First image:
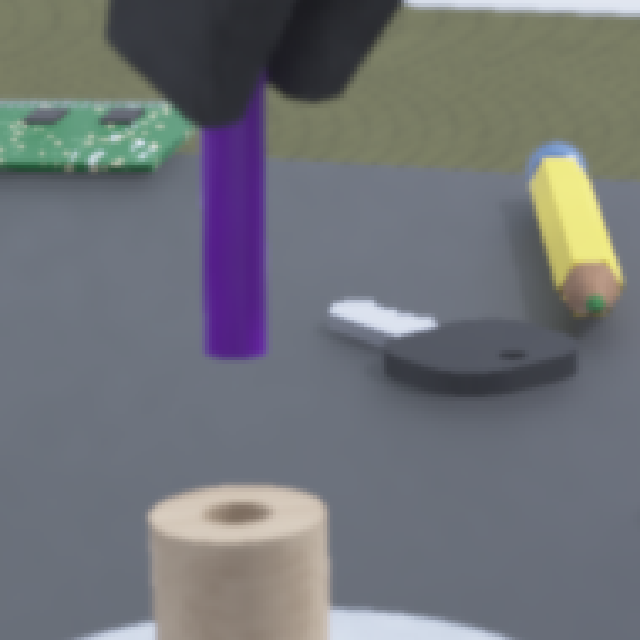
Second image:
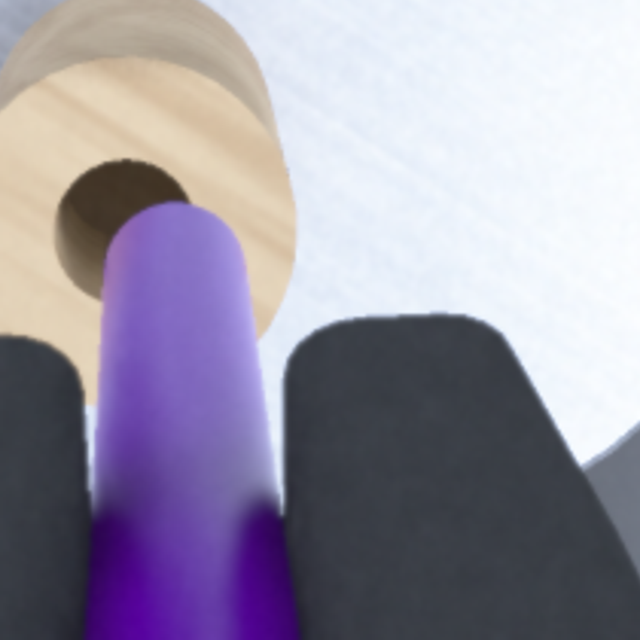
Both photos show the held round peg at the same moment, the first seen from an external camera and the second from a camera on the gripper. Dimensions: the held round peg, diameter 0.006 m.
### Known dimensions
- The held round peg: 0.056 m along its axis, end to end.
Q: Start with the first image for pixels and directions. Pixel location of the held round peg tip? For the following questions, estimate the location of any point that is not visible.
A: (235, 351)

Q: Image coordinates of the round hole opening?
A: (237, 513)

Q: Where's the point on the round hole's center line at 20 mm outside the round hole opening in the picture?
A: (228, 307)

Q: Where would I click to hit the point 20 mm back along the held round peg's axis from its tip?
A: (233, 141)

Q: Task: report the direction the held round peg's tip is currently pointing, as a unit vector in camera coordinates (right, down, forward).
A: [0.01, 0.94, 0.34]

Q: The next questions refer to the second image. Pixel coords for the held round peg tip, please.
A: (175, 275)

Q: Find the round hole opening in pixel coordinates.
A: (125, 232)

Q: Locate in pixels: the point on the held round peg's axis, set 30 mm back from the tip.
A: (188, 575)

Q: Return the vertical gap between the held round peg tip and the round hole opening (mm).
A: 15 mm

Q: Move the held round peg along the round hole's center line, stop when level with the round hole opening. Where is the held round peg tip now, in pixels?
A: (173, 194)

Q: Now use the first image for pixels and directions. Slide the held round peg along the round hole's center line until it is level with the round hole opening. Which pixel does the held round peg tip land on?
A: (242, 503)

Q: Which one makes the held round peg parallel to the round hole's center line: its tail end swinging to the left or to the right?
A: Left

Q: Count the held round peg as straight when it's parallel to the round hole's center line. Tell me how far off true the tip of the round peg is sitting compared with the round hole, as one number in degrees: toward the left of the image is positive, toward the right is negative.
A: 2°

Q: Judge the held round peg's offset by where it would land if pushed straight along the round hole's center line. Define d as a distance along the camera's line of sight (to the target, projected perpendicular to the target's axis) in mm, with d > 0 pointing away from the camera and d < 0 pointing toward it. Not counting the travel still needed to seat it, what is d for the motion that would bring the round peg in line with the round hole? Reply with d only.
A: -3

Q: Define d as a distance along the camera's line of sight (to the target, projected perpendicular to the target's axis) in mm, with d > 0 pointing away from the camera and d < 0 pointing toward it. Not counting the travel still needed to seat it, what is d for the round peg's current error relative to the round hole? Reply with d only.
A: 3

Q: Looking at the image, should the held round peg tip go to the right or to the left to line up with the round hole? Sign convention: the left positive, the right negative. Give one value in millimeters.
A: 1
